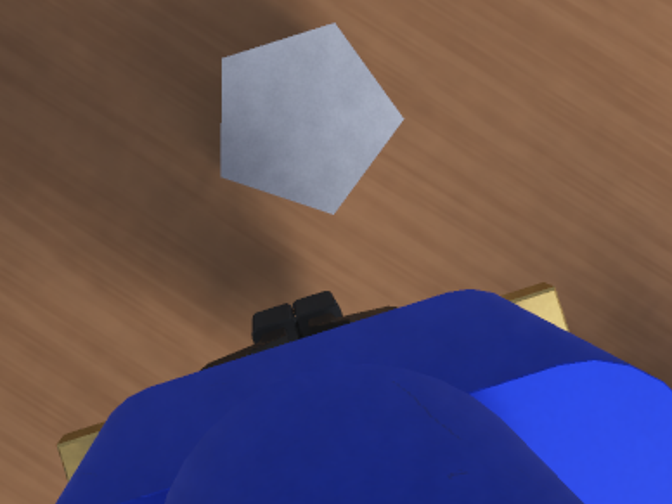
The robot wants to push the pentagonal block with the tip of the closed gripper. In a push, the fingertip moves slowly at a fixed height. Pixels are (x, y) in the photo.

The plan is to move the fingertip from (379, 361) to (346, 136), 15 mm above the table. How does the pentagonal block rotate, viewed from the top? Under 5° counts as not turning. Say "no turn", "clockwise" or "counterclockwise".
counterclockwise
